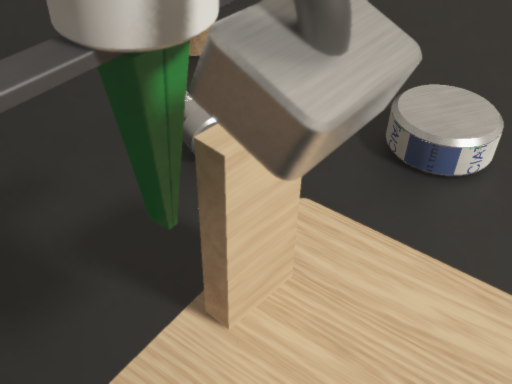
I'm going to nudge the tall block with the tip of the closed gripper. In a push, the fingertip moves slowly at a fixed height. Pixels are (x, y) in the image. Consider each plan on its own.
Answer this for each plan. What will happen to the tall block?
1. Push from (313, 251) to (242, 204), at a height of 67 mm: It starts to tip over.
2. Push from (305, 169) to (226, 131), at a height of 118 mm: It starts to tip over.
